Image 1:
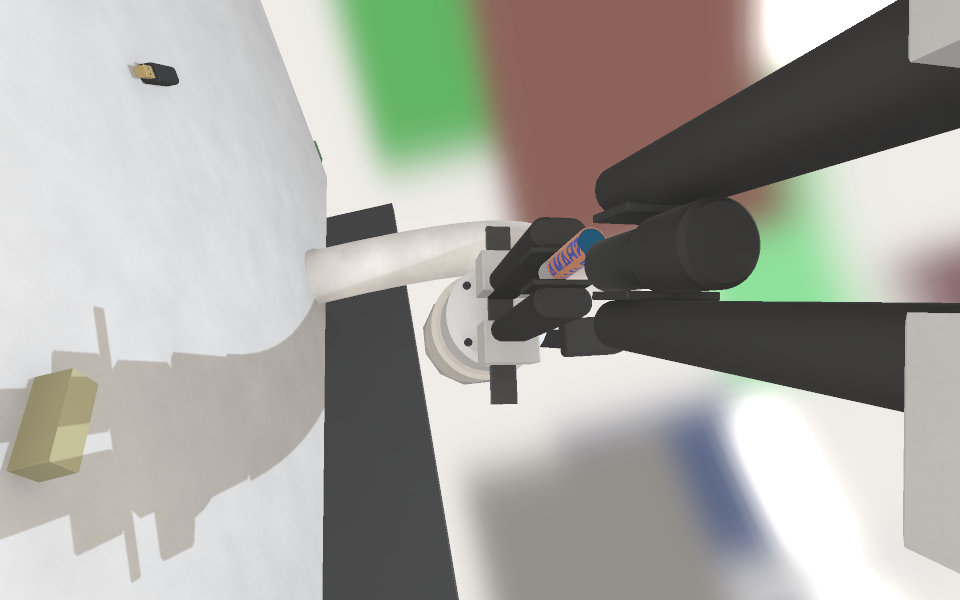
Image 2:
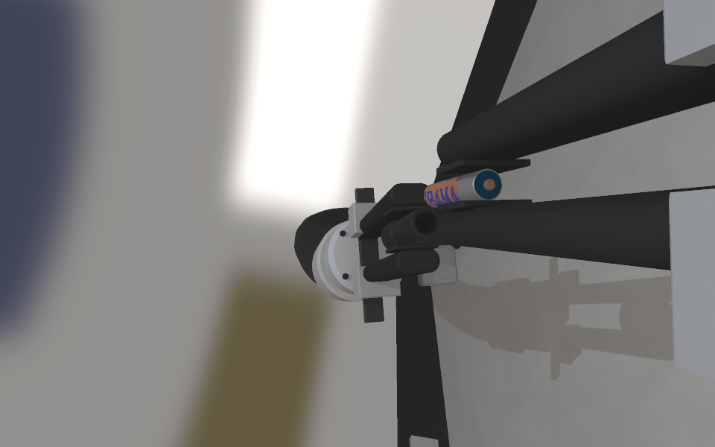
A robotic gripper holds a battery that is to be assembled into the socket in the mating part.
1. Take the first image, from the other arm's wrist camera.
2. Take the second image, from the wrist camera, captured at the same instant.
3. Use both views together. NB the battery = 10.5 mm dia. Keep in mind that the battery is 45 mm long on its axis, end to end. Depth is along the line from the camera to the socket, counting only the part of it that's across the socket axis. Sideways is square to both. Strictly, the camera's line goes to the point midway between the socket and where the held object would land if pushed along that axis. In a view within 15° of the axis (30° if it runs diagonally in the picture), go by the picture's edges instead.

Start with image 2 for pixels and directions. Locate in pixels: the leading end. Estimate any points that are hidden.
(434, 195)
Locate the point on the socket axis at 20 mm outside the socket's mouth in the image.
(444, 214)
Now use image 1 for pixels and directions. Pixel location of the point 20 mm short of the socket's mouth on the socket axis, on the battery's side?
(582, 270)
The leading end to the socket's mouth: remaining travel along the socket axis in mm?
16.0 mm
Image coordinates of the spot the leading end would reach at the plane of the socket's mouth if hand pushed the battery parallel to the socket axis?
(613, 234)
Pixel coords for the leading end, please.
(592, 242)
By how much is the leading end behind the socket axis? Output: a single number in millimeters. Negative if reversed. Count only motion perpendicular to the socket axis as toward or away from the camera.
4.1
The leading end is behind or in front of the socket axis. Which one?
behind
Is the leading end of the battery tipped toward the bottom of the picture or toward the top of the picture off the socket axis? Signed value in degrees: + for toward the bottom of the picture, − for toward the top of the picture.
-9
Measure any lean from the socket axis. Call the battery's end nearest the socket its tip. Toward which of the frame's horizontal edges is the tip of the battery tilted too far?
Toward the top edge
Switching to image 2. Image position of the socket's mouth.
(426, 222)
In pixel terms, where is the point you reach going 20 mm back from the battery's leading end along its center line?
(455, 191)
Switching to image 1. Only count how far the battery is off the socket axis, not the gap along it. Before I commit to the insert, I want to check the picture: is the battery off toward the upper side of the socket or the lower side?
It's off toward the upper side in the picture.
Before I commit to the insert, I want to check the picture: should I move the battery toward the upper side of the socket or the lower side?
Move it toward the lower side in the picture.
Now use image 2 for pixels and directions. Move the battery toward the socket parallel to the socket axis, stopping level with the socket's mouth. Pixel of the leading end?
(421, 203)
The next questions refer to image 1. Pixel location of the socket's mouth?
(608, 265)
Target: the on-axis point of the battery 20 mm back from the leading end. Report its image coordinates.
(570, 258)
